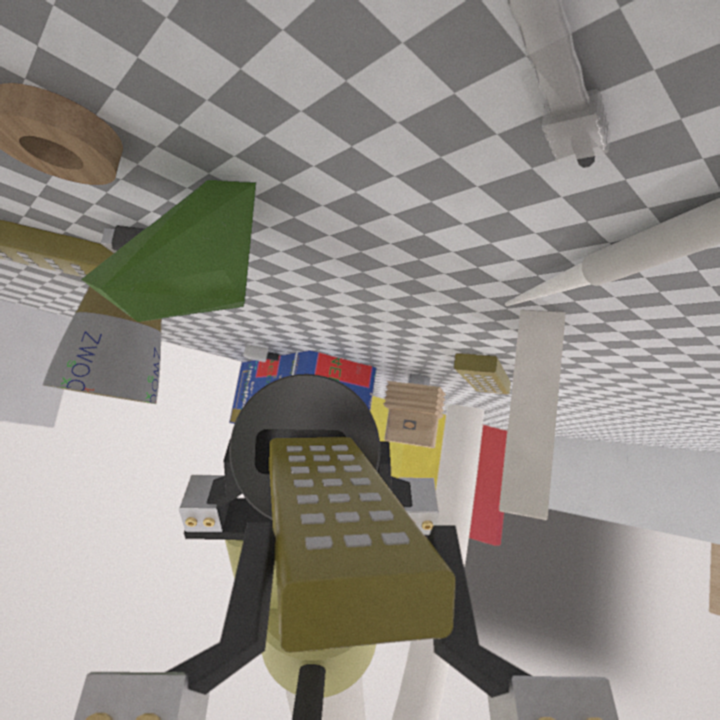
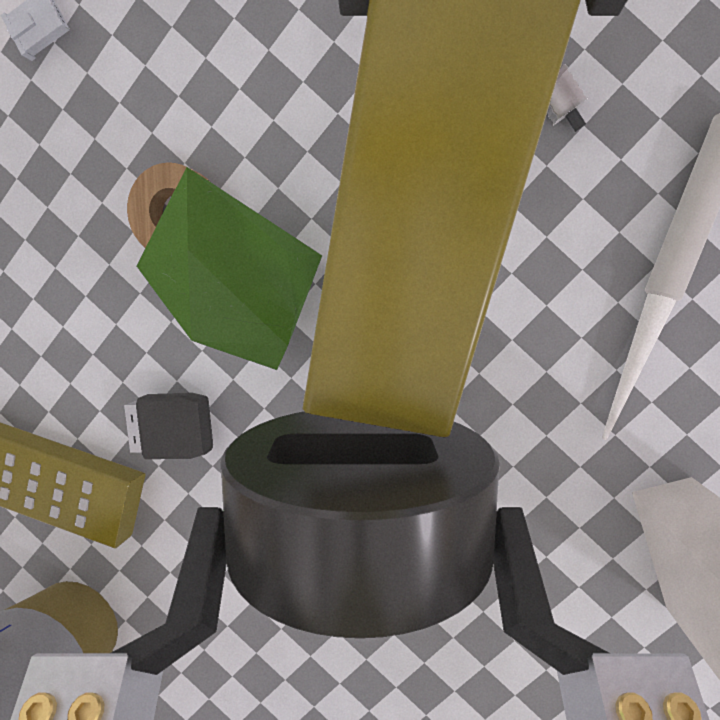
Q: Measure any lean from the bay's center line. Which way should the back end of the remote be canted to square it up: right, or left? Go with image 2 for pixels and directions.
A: It should be canted left.
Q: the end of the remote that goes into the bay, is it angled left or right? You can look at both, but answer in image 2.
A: left
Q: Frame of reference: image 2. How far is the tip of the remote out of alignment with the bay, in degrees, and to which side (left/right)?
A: 11 degrees, left
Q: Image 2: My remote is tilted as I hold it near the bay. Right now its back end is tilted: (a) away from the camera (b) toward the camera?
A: b
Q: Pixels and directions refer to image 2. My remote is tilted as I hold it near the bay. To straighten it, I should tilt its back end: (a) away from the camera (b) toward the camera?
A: a
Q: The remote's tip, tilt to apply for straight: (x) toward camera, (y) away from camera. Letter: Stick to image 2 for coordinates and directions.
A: x
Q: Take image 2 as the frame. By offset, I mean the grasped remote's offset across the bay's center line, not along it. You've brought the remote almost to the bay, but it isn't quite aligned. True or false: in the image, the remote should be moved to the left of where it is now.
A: True
